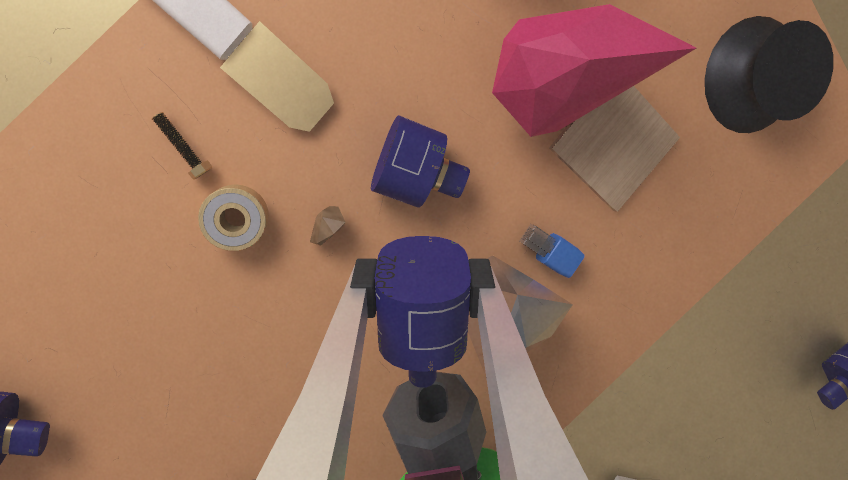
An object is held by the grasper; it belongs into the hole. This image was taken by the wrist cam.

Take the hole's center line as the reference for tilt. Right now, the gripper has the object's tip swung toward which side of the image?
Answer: Left

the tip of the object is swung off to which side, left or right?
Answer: left

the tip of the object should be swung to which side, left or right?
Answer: right

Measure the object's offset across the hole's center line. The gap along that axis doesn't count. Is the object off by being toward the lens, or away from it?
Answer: Toward the lens, 7.2 mm.

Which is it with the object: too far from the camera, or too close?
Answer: Too close to the camera, 7.2 mm.
